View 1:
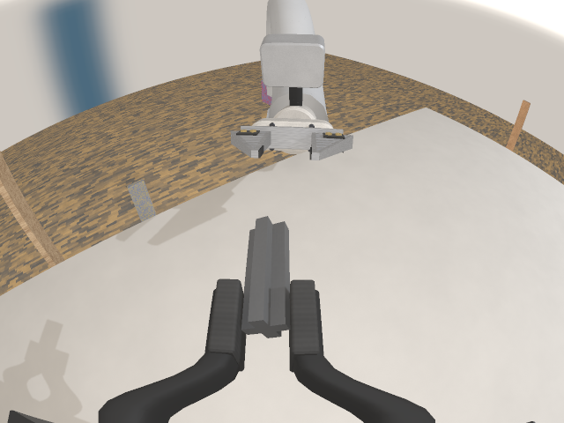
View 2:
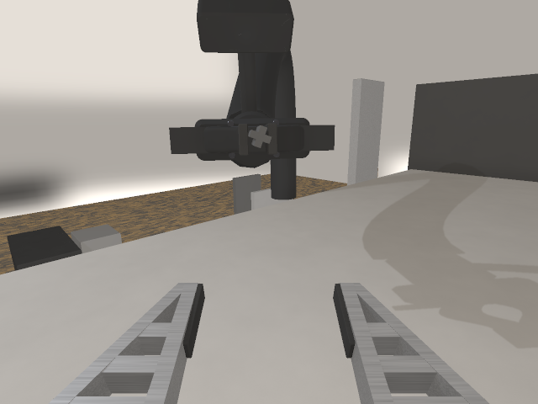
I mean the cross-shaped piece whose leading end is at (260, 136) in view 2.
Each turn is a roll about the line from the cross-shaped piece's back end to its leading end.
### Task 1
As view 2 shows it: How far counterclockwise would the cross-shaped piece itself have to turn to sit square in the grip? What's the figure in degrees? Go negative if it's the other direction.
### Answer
20
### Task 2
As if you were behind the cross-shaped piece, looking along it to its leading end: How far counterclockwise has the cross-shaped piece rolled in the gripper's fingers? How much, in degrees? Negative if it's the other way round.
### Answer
20
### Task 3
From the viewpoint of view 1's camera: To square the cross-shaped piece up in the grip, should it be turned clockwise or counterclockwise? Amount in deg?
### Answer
Clockwise, 20°
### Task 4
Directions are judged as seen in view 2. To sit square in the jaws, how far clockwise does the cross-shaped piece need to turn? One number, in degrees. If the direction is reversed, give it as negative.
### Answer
-20
